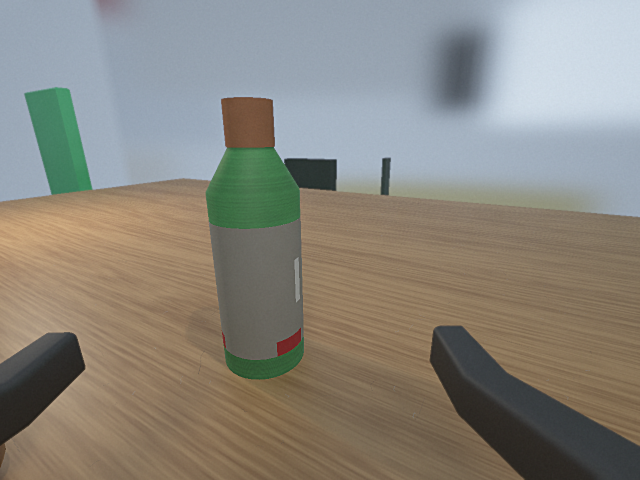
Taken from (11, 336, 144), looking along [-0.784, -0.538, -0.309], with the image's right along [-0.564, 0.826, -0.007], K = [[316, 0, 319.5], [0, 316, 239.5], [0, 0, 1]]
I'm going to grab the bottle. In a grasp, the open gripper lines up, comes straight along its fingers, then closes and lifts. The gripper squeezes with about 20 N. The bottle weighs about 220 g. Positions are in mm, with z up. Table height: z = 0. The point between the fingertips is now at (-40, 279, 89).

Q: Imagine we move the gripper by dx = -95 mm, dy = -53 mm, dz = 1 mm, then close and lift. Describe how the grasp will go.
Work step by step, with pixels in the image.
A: Open fingertips: (225, 233) and (386, 231)
Their height above the table: 90 mm
Way in: a finger hits the bottle at (218, 232).
Answer: A finger hits the bottle on the way in.

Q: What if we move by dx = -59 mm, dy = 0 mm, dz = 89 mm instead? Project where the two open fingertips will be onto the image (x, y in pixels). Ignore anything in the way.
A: (220, 34) and (507, 33)

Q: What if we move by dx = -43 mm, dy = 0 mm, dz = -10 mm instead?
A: (214, 314) and (459, 310)

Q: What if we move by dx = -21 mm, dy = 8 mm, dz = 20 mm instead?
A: (159, 267) and (483, 262)

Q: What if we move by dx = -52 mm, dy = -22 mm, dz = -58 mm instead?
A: (210, 379) and (404, 375)

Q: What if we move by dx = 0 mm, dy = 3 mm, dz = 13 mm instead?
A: (75, 315) and (449, 309)

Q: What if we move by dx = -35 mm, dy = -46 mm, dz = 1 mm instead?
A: (129, 270) and (349, 267)

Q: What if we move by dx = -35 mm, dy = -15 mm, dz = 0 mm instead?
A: (170, 290) and (419, 286)
